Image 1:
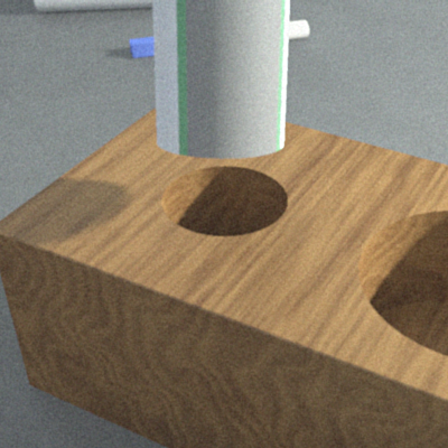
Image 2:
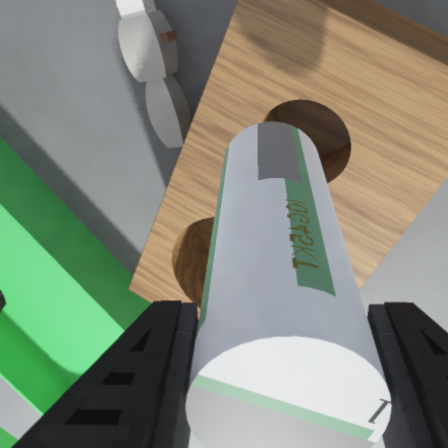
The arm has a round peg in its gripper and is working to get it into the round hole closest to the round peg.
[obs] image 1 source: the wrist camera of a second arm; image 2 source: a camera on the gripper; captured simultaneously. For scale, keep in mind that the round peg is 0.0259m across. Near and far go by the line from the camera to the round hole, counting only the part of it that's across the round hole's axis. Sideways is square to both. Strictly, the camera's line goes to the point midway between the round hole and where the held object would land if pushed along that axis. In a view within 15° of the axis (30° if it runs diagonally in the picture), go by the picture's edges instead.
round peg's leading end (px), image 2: [271, 167]
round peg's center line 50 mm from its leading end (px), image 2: [279, 292]
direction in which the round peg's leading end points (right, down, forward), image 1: [-0.02, 0.91, 0.42]
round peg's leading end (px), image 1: [220, 142]
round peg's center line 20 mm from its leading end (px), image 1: [220, 40]
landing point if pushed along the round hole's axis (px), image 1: [221, 212]
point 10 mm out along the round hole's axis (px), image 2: [295, 158]
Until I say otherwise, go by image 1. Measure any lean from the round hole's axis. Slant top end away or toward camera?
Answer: toward
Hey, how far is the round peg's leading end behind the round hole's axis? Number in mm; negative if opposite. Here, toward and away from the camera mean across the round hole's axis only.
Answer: -5.2
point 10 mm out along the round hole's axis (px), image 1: [224, 160]
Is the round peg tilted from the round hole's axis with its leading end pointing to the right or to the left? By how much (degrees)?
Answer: left, 1°
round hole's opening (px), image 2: [302, 145]
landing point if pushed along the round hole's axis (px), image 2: [285, 142]
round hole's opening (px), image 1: [225, 199]
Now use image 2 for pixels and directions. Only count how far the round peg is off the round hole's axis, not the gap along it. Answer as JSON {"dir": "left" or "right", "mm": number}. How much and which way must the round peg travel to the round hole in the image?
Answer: {"dir": "right", "mm": 4.8}
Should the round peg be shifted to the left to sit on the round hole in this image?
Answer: No
